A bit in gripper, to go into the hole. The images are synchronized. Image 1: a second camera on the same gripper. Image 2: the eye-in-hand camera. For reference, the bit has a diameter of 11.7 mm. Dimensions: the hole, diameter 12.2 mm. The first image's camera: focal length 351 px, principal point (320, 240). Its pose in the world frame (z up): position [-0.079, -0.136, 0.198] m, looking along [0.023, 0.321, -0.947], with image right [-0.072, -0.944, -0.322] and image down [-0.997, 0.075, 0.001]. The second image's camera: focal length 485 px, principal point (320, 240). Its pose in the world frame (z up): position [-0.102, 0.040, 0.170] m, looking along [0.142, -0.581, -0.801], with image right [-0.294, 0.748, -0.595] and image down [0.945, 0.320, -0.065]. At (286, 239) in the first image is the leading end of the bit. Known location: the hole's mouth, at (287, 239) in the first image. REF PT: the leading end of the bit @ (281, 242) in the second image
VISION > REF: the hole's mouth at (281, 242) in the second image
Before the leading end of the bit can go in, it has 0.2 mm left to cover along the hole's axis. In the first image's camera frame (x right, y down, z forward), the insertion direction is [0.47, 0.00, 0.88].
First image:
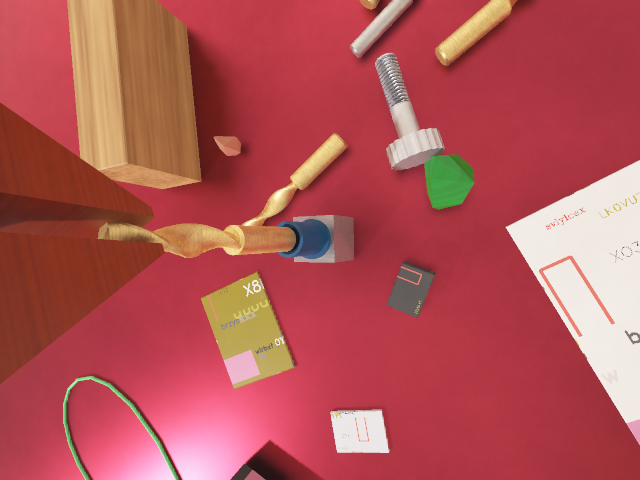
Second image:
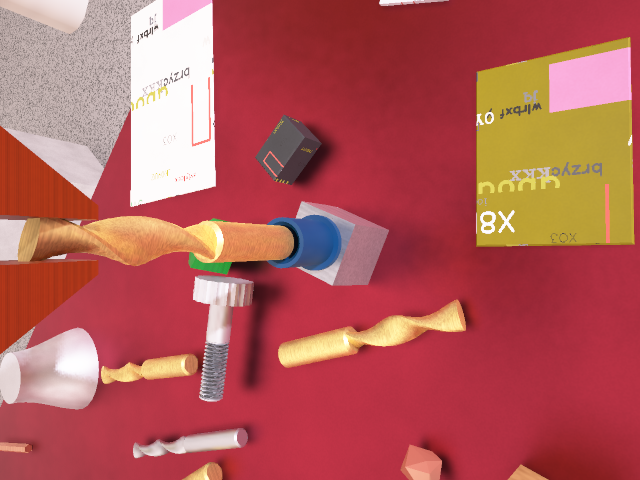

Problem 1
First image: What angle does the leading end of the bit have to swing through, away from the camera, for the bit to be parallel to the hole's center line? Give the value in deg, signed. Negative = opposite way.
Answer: 0
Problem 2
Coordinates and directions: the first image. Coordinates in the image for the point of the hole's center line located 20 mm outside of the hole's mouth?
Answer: (261, 239)
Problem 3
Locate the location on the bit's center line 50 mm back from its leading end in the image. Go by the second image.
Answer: (174, 241)
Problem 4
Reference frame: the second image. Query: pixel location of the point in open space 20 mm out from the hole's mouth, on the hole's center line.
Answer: (246, 242)
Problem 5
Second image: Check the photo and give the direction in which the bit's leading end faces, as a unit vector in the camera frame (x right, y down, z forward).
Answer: [0.47, 0.01, 0.88]
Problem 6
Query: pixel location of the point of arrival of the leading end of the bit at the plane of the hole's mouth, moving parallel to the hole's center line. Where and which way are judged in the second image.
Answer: (281, 242)
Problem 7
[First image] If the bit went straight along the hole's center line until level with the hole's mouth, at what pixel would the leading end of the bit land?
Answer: (287, 239)
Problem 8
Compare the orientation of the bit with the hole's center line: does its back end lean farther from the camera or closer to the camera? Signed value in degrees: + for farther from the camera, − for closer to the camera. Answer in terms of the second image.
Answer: 0
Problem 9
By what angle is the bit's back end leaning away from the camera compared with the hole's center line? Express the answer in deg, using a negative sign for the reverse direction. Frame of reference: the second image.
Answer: 0
